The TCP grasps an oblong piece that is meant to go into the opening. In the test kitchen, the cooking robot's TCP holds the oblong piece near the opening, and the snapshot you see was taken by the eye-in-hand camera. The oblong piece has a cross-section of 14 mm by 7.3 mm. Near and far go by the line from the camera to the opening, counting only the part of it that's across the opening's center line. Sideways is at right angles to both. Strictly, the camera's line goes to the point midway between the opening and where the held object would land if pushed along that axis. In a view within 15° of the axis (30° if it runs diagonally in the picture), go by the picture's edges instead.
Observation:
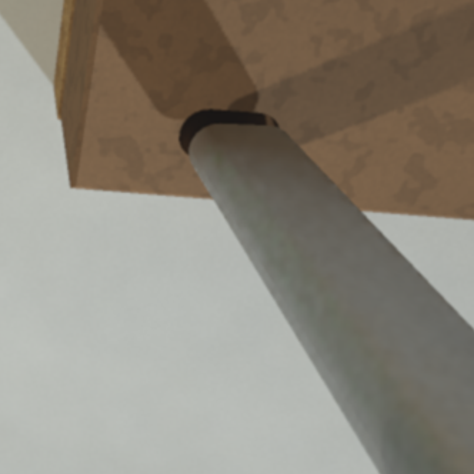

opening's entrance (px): [229, 136]
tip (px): [239, 150]
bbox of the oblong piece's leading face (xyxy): [188, 124, 291, 175]
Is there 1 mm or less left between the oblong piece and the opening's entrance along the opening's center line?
no
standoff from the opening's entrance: 5 mm
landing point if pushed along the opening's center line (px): [232, 137]
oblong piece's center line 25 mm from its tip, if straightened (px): [291, 234]
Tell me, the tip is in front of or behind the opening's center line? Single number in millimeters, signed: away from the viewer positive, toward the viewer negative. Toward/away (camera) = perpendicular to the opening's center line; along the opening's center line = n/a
0
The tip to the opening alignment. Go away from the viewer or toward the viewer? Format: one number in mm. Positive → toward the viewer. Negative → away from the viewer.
0
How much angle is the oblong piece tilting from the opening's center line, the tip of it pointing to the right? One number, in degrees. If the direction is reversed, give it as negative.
-3
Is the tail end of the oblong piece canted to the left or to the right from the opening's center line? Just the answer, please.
right
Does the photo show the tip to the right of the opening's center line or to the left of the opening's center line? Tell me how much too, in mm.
0 mm
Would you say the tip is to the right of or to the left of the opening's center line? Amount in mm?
0 mm
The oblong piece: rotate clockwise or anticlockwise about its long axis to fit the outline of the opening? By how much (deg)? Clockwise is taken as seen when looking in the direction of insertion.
1 degree clockwise
